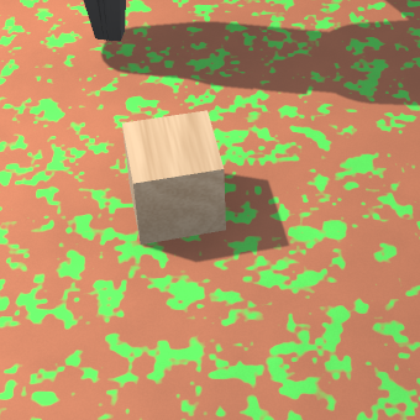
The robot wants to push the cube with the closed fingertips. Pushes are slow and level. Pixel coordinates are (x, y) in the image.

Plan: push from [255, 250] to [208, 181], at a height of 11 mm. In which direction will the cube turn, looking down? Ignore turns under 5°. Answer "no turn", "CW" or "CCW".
CCW
